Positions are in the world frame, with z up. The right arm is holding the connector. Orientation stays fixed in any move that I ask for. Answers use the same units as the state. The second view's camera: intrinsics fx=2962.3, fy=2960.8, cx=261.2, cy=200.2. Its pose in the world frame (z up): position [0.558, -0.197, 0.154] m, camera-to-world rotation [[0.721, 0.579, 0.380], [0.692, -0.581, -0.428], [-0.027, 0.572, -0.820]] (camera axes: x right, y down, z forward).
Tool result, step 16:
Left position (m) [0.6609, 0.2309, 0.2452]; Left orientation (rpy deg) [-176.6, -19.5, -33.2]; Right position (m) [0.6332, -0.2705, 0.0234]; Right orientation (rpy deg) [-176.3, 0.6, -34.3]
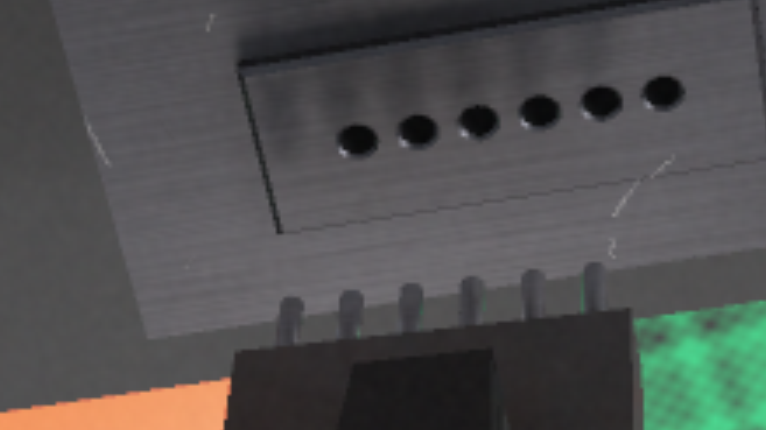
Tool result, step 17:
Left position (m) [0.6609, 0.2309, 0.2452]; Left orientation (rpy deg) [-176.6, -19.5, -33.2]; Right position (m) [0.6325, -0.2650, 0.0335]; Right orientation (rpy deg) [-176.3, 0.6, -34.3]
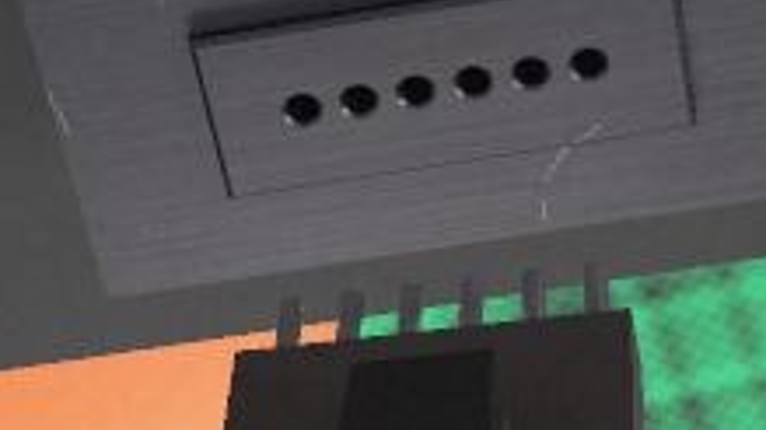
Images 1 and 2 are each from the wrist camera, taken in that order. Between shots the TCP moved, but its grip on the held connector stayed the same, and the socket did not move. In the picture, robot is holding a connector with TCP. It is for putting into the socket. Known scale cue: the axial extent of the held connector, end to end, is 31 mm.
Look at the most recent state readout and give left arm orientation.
[-176.6, -19.5, -33.2]
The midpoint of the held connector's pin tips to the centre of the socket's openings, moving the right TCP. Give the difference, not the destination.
[-0.0025, 0.0030, -0.0151]
